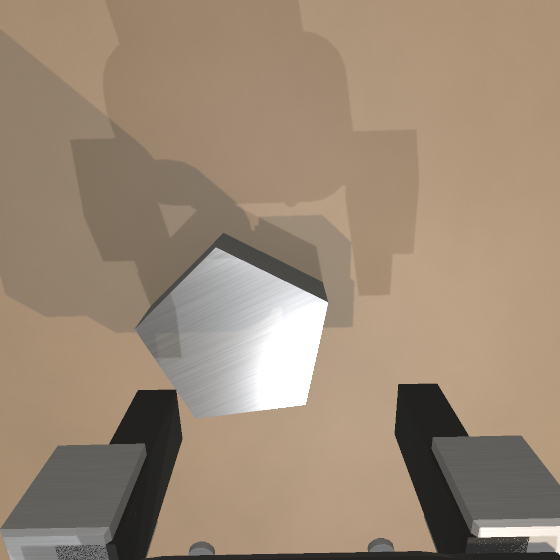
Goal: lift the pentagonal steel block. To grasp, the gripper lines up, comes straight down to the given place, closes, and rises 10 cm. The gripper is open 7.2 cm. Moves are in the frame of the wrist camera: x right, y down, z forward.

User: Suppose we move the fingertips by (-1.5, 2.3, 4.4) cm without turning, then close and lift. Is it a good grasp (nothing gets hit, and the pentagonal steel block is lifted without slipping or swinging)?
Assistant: No.

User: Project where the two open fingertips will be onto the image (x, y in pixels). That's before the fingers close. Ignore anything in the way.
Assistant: (168, 435) and (334, 431)

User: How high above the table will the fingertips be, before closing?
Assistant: 1.3 cm
